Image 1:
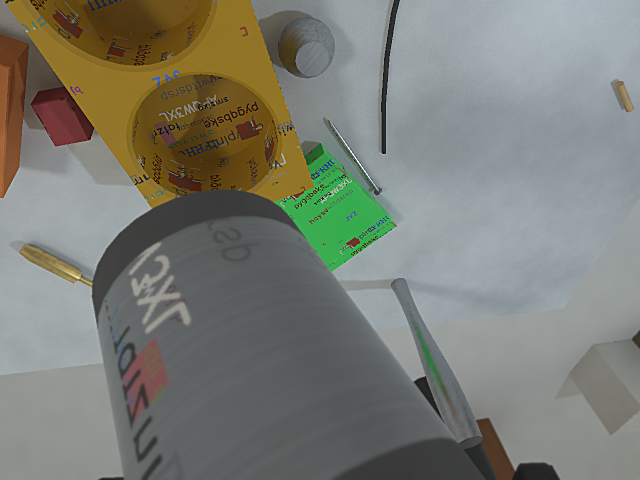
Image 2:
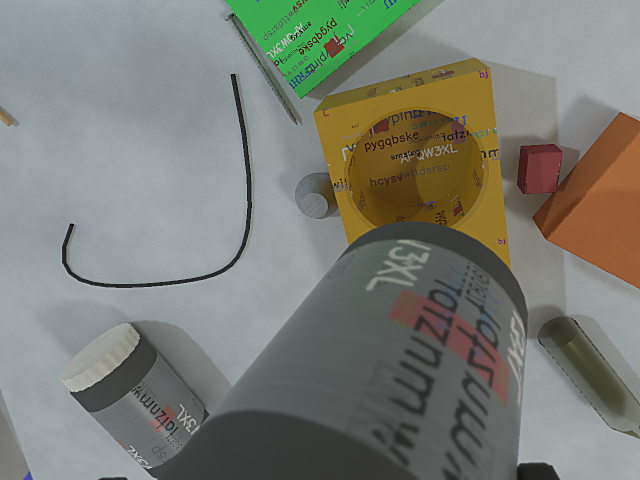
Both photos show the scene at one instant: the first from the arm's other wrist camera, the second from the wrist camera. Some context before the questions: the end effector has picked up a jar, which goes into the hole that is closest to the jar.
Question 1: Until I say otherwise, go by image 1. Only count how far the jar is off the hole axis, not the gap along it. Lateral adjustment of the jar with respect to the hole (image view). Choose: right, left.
Right
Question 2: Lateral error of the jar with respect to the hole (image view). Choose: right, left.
Left
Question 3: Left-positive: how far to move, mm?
-2.3 mm
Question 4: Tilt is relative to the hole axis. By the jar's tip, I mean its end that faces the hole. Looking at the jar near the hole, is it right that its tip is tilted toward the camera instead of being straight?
No
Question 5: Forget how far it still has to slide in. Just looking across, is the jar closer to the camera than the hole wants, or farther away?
closer
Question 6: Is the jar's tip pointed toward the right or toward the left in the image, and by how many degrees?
Toward the left, 16°
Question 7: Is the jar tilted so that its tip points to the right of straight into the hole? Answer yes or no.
no
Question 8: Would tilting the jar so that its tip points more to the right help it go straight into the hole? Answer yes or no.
yes
